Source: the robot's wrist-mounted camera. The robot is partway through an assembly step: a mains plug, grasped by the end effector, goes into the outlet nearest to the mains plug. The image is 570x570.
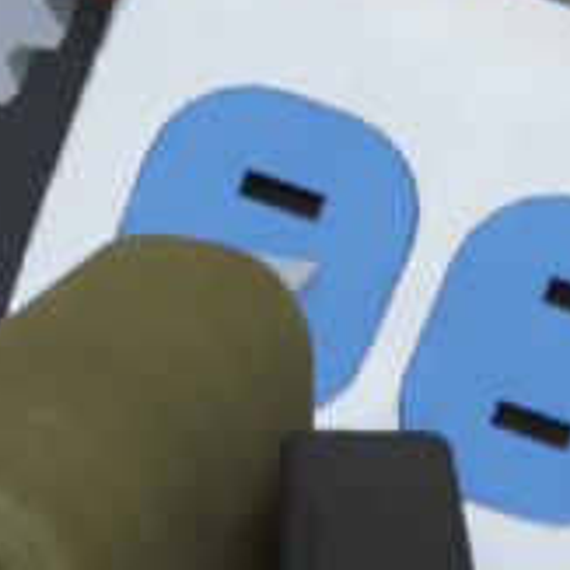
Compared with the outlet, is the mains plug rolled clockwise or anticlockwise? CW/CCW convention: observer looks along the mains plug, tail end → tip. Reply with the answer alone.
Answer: anticlockwise
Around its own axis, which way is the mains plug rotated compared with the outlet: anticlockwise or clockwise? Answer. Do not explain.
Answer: anticlockwise
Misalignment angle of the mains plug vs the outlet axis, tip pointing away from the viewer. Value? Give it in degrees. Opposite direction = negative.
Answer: +9.8
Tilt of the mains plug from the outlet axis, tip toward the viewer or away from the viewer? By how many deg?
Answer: 9.8 degrees away
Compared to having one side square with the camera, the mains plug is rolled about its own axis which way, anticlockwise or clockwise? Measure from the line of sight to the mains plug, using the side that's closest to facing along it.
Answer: anticlockwise
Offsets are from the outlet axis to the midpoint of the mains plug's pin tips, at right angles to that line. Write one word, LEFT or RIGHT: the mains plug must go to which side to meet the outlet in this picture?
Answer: LEFT
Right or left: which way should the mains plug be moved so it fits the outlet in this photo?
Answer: left
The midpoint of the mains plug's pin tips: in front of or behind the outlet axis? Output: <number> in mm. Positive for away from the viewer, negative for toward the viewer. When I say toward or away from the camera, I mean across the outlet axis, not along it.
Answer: -5
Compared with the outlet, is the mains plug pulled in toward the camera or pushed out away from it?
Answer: Pulled in
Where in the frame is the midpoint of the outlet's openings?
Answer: (257, 258)
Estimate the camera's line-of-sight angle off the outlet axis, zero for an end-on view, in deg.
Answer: 28.7
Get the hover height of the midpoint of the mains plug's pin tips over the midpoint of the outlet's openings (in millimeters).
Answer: 23
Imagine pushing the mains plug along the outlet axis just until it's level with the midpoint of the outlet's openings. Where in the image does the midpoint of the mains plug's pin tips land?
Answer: (273, 205)
